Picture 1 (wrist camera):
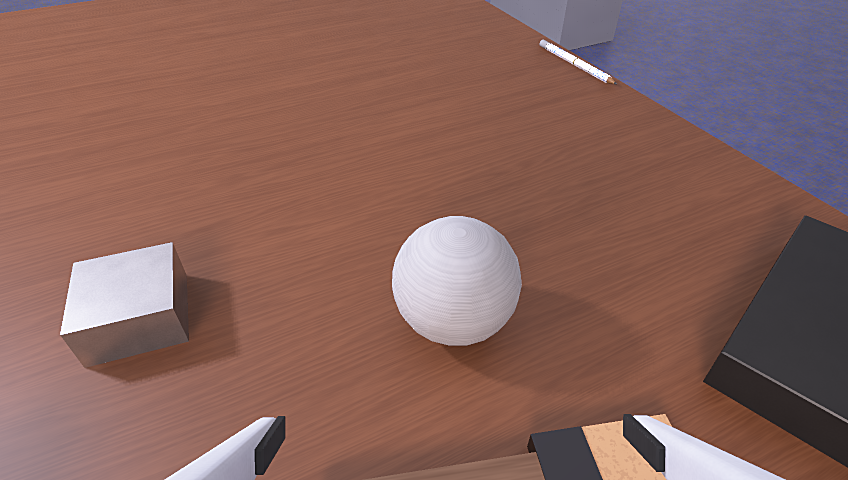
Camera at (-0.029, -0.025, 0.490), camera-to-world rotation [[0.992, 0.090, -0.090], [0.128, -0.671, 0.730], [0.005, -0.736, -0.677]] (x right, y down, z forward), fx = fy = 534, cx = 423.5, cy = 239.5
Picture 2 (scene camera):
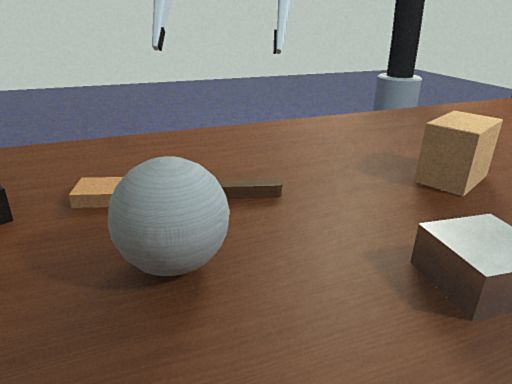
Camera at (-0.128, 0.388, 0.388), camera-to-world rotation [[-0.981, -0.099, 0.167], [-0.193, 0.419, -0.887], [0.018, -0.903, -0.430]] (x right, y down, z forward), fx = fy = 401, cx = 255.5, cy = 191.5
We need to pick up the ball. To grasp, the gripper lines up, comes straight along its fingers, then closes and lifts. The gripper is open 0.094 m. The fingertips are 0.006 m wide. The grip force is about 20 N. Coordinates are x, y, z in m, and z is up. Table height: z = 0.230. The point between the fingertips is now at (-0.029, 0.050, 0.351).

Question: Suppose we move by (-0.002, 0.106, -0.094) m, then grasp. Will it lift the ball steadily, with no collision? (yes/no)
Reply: no

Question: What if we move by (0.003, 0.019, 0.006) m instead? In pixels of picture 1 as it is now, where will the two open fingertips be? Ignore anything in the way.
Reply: (311, 358) and (627, 356)

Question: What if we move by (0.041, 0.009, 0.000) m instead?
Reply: (437, 414) and (766, 412)

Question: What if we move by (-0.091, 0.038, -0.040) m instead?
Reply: (110, 360) and (347, 359)

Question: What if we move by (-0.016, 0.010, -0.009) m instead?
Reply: (250, 404) and (556, 402)

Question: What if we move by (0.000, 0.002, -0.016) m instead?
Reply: (296, 448) and (608, 446)
